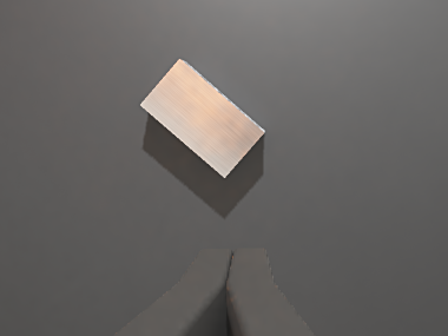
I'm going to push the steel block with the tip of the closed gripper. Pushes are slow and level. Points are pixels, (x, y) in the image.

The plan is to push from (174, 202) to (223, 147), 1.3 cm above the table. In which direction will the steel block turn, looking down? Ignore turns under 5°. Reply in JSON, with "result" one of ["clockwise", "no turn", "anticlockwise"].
{"result": "anticlockwise"}
